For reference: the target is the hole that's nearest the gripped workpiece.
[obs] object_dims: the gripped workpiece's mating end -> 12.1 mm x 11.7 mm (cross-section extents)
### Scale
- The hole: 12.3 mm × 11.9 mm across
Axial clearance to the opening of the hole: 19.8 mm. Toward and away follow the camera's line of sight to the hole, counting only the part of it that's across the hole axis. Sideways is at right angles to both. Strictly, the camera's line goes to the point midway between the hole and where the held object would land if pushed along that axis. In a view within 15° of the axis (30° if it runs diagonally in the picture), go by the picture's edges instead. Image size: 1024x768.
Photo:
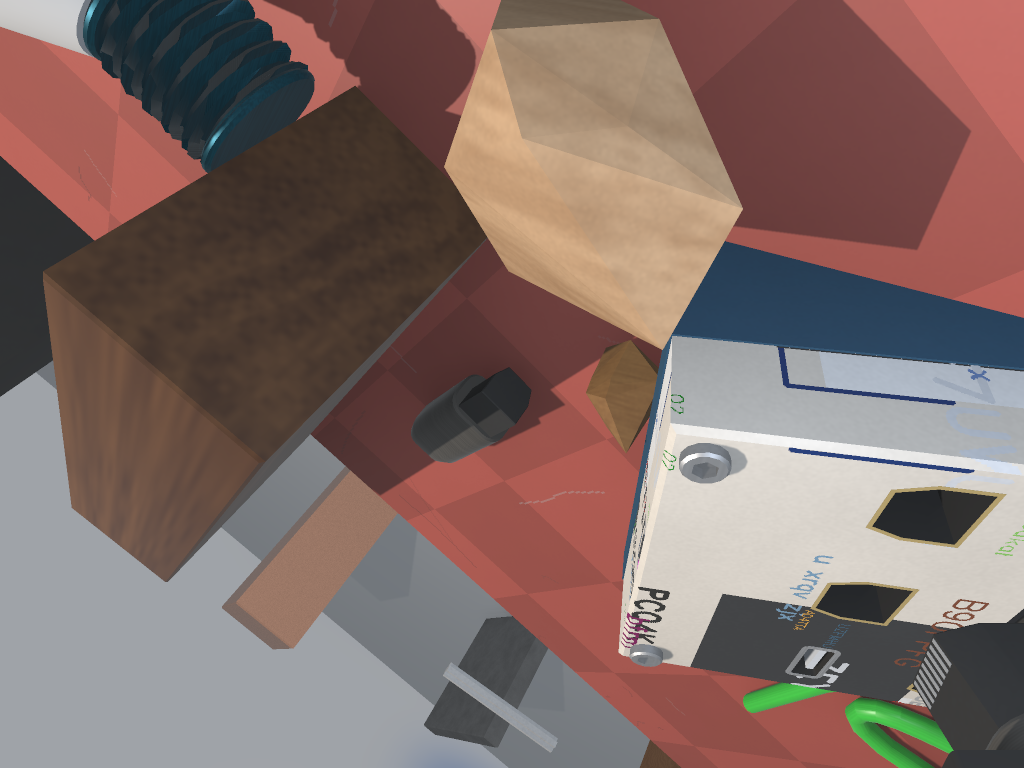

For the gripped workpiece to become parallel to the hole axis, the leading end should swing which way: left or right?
Right
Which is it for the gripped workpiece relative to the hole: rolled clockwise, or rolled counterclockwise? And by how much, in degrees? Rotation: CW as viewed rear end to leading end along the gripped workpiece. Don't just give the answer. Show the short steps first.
Across its leading end, its midline runs from (921, 657) to (1019, 657)
Matched to the hole, that would run from (921, 657) to (1019, 657)
So it's rolled about 0°
=> 0°
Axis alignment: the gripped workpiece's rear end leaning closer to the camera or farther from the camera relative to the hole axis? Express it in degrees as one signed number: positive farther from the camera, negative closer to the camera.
-11
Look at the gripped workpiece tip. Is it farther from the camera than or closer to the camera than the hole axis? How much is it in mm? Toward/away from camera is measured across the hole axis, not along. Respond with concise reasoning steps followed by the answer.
Leading end at (970, 657), hole at (928, 515)
Gap along the axis ≈ 19.8 mm
Pushed straight in, it lands at (928, 515)
Its miss has a component of 0.1 px farther from the camera
Scale that way ≈ 4.05 px/mm
Offset = 0.1 / 4.05 = 0.0 mm
=> 0.0 mm
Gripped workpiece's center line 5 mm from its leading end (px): (997, 695)
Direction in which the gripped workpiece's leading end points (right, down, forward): [0.00, -0.47, 0.88]
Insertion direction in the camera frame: [0.18, -0.72, 0.68]
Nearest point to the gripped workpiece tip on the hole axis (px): (970, 657)
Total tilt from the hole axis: 21°
